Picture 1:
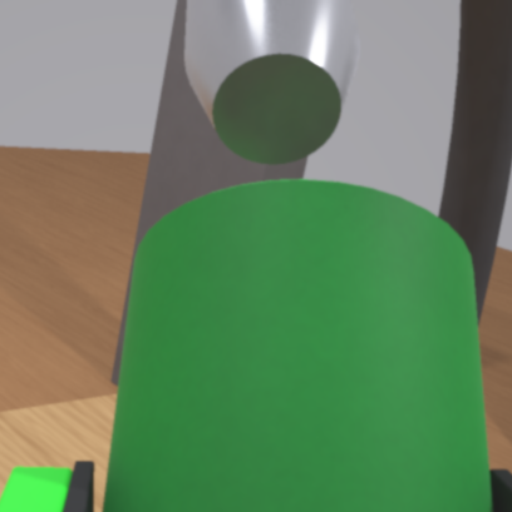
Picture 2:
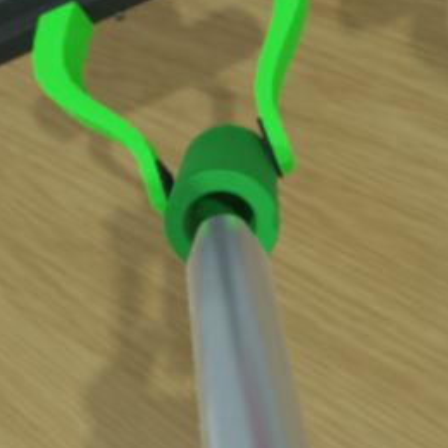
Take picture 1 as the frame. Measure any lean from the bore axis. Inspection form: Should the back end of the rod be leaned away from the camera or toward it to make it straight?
The back end should be leaned 17° toward the camera.

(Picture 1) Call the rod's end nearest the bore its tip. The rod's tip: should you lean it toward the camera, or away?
away

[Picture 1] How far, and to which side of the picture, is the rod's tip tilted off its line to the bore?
4° to the right

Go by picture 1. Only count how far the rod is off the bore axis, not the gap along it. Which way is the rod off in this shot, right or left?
It's off to the left.

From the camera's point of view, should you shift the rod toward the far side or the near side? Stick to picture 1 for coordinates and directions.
The far side
